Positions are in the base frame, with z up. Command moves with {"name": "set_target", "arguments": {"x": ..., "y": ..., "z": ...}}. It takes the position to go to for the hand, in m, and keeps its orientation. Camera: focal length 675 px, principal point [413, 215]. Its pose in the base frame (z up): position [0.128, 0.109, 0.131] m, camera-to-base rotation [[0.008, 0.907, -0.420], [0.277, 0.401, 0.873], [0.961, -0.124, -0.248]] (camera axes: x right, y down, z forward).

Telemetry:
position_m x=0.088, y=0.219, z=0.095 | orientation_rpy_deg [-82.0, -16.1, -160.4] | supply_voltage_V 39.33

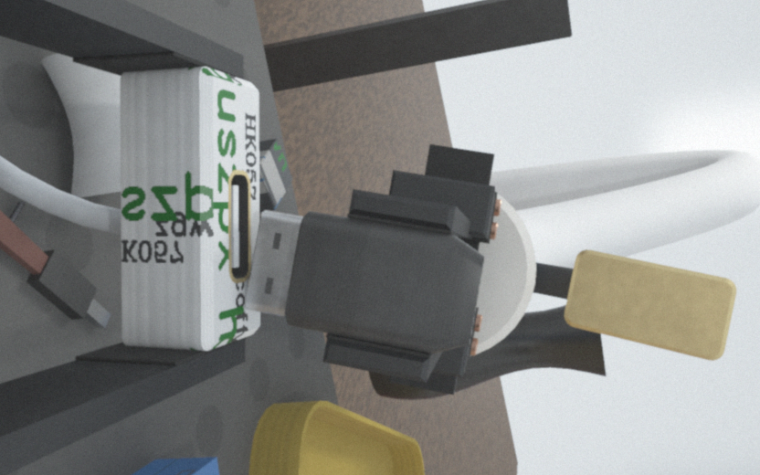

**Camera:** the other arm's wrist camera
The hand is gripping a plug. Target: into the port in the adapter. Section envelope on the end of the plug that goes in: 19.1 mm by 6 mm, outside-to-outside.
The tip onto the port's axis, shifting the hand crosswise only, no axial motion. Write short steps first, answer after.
Now at x=0.088, y=0.219, z=0.095
Move by x=-0.004, y=-0.006, z=0.001
x: 0.088 - 0.004 = 0.084
y: 0.219 - 0.006 = 0.213
z: 0.095 + 0.001 = 0.096
Answer: {"name": "set_target", "arguments": {"x": 0.084, "y": 0.213, "z": 0.096}}
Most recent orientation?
[-82.0, -16.1, -160.4]
